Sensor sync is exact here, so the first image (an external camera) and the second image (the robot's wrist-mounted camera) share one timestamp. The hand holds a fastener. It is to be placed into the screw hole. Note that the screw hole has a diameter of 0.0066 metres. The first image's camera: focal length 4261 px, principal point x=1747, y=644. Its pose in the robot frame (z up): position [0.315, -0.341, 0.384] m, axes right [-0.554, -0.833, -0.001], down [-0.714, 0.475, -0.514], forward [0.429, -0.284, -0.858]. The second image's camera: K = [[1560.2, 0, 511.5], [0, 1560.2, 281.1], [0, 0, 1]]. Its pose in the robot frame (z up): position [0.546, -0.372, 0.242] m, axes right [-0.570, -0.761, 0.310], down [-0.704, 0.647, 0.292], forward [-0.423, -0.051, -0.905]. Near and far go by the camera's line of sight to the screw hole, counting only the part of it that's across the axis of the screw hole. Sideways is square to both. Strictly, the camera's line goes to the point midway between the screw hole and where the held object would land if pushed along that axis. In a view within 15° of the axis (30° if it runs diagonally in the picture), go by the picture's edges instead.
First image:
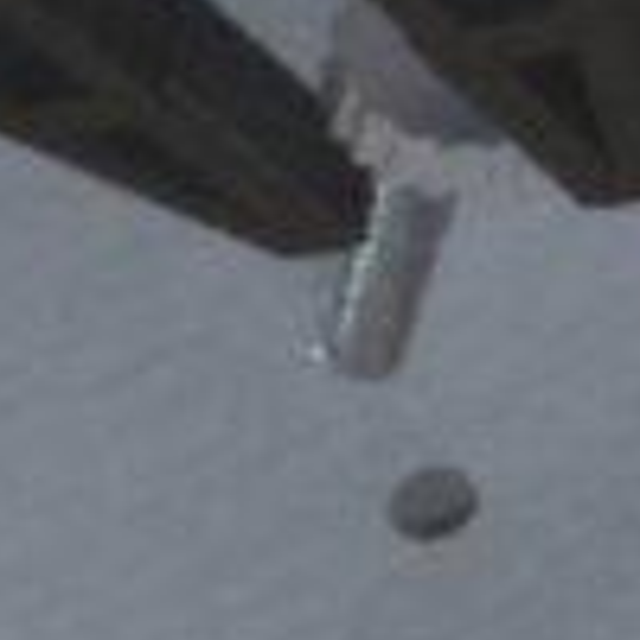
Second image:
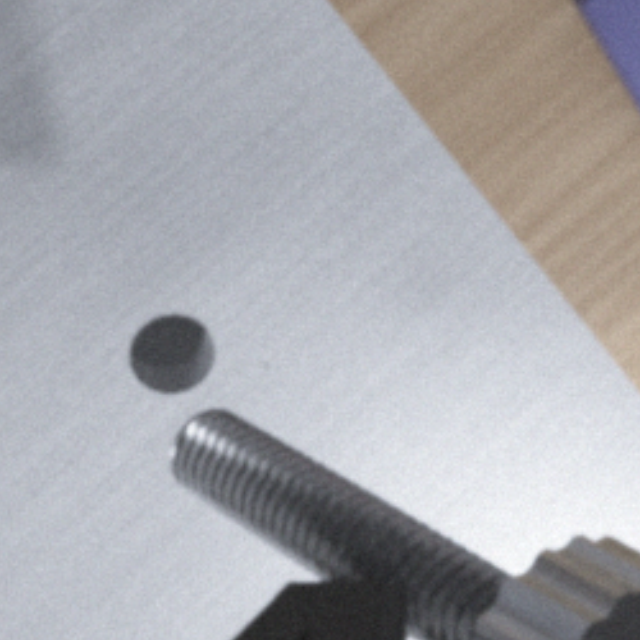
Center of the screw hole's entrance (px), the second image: x=172, y=354
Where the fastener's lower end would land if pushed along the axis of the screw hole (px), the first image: x=434, y=500
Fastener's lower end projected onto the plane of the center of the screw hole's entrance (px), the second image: x=172, y=352
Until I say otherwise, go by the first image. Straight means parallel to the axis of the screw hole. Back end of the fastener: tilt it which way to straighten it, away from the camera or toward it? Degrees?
Away from the camera, 15.6°
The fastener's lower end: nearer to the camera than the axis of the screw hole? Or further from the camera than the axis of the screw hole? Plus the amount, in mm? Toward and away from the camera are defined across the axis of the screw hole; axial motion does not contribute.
Further, 0.2 mm
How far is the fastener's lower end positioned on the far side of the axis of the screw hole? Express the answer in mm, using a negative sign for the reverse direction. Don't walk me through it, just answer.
0.2
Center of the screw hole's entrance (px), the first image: x=433, y=502
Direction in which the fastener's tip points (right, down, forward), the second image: [-0.68, -0.26, 0.69]
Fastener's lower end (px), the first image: x=359, y=350
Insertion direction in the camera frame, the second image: [-0.31, -0.29, 0.90]
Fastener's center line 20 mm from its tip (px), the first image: x=405, y=203
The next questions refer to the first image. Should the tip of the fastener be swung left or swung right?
It should be swung right.
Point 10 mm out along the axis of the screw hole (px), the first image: x=395, y=425
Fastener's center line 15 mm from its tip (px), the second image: x=341, y=532
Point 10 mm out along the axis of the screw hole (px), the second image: x=188, y=401
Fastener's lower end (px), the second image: x=205, y=448
